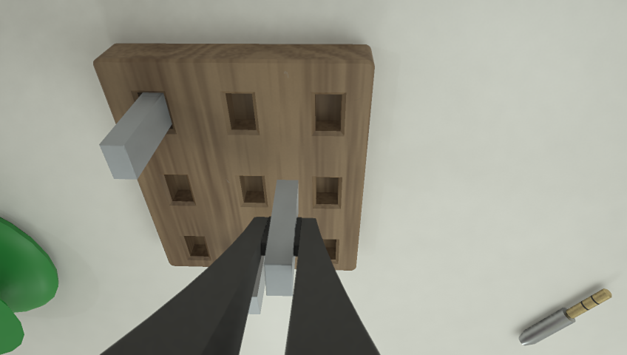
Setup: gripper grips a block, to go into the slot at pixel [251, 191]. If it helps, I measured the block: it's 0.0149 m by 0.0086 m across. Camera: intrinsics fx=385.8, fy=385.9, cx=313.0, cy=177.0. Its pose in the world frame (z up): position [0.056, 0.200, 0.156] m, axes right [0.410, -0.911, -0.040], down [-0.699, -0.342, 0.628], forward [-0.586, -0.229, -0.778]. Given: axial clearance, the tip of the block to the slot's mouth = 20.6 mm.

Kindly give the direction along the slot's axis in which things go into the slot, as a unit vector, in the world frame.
[0.00, 0.00, -1.00]
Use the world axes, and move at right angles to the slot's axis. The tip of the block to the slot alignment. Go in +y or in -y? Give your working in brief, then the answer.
Move right ≈ -15.8 mm, along [0.20, -0.98, 0.00]
Move away from the camera ≈ 21.2 mm, along [-0.98, -0.20, 0.00]
y: -15.8 × -0.98 + 21.2 × -0.2 = 11.2 mm
Final answer: +y
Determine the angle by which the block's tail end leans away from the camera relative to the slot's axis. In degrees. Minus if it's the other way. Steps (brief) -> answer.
If it were straight, the block would be seen about 42° from end-on
It's seen about 37° from end-on
Its tail end leans 42 - 37 = 5° towards the camera, so its tip points away from the camera
Final answer: -5
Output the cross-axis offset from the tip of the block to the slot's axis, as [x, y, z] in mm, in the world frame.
[-24.0, 11.2, 0.0]
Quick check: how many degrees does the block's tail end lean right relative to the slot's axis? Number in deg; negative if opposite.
1
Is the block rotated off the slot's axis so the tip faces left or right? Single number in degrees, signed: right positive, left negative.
-1
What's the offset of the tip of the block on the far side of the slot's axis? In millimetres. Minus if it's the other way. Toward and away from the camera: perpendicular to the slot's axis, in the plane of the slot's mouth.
-21.2
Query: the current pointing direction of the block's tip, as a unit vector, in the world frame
[-0.08, 0.00, -1.00]
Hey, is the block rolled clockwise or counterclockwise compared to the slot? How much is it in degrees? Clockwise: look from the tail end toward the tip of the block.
clockwise, 2 deg
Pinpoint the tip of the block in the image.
[288, 194]
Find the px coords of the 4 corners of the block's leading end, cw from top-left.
[277, 179], [298, 179], [298, 208], [278, 208]
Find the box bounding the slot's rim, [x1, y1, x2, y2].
[238, 177, 264, 205]
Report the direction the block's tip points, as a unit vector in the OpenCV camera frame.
[0.01, -0.57, 0.82]
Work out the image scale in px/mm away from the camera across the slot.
1.5
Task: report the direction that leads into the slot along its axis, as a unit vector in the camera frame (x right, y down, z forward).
[0.04, -0.63, 0.78]
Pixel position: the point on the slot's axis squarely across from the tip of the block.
[244, 222]
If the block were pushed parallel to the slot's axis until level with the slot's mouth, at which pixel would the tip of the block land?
[292, 164]
